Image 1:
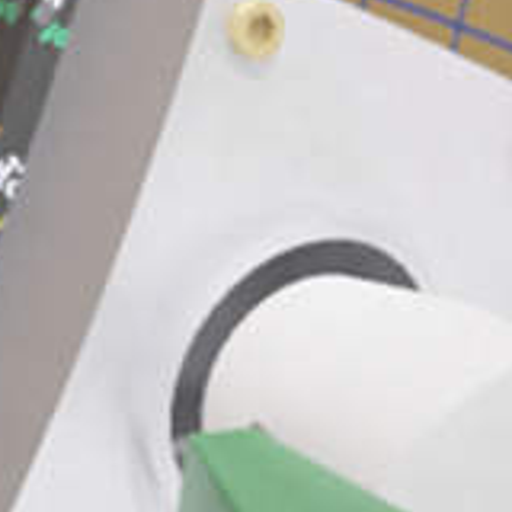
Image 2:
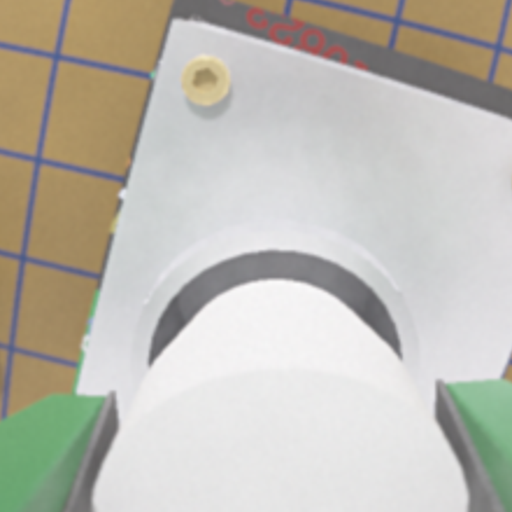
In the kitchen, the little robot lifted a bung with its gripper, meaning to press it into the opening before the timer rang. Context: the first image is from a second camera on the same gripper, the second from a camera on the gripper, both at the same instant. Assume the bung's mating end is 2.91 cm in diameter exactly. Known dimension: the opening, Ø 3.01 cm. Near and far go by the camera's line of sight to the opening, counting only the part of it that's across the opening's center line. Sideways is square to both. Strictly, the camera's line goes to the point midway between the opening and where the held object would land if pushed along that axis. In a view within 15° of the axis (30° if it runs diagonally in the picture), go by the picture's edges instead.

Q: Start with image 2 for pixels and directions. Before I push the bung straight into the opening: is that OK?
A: Yes. It's lined up and straight, so guide it straight in.
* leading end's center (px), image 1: [309, 392]
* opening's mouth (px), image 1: [308, 389]
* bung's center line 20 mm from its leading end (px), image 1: [420, 487]
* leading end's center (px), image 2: [275, 374]
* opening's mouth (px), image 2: [275, 372]
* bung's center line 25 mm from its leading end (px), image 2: [279, 495]
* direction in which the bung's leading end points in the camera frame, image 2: [0.01, -0.20, 0.98]
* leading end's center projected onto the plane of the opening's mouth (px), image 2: [275, 373]
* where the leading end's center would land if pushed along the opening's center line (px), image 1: [308, 391]
